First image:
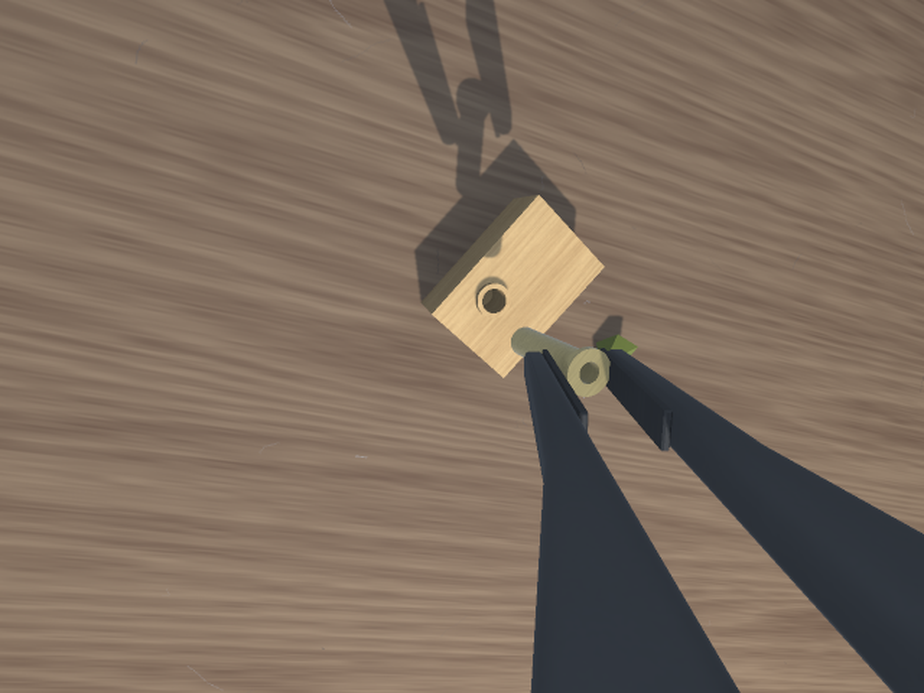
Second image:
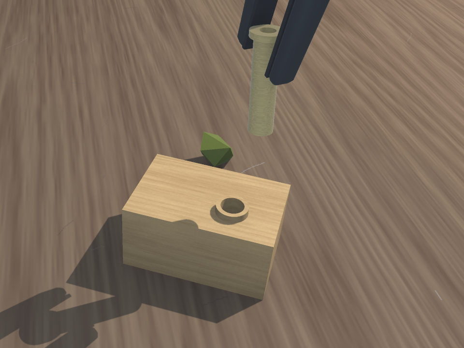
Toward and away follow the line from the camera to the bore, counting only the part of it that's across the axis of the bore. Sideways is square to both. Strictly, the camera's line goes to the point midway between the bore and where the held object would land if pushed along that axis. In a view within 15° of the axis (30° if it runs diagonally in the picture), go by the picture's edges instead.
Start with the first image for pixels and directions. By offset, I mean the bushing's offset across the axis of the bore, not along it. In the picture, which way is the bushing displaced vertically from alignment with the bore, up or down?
Down
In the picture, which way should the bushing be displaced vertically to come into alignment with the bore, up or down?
Up
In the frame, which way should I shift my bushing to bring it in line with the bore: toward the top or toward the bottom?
top
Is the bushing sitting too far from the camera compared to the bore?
Yes
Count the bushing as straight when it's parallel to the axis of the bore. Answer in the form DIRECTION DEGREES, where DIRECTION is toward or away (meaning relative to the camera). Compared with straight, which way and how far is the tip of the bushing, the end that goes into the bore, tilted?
toward 5.0
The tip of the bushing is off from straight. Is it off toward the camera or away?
toward
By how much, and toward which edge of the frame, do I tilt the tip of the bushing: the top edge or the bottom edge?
3.6° toward the top edge
